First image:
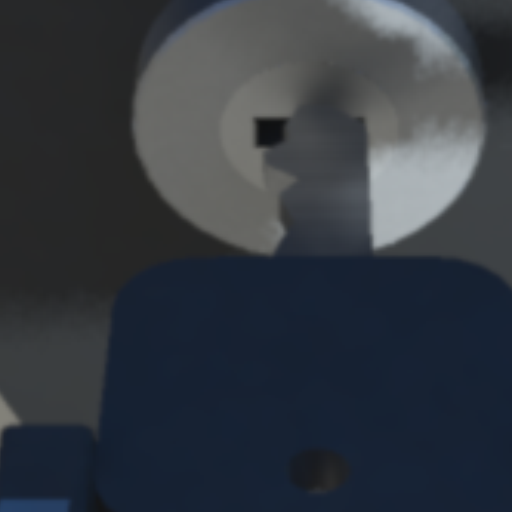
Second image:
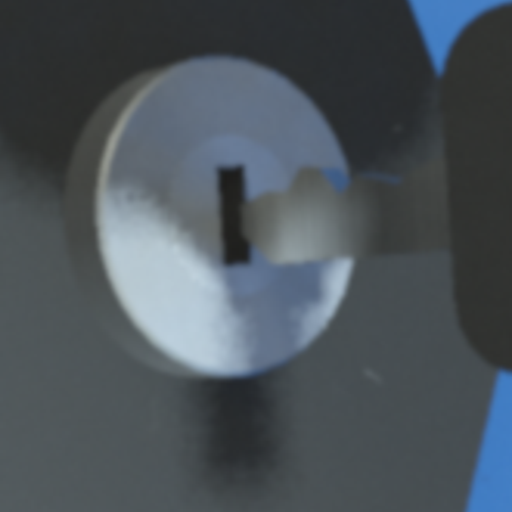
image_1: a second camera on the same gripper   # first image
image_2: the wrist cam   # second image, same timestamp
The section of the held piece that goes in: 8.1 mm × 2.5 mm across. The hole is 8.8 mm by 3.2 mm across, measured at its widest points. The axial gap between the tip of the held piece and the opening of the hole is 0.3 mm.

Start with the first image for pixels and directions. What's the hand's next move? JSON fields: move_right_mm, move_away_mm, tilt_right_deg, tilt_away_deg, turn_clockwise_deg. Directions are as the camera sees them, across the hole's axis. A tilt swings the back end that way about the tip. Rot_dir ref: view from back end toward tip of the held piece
{"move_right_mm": -0.4, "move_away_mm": 1.7, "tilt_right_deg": 0, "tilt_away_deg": 6, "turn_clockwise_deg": 0}
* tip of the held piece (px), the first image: [314, 117]
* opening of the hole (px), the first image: [309, 132]
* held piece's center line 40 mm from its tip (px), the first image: [317, 458]
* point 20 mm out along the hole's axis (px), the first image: [308, 308]
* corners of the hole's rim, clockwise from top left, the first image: [253, 116], [365, 116], [364, 147], [254, 147]
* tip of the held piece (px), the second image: [252, 219]
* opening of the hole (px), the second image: [233, 215]
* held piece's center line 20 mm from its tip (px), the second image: [453, 197]
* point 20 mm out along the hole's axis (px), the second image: [412, 192]
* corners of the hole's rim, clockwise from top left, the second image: [215, 165], [244, 165], [251, 265], [222, 266]
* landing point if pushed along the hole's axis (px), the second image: [249, 219]
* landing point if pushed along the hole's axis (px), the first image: [314, 115]
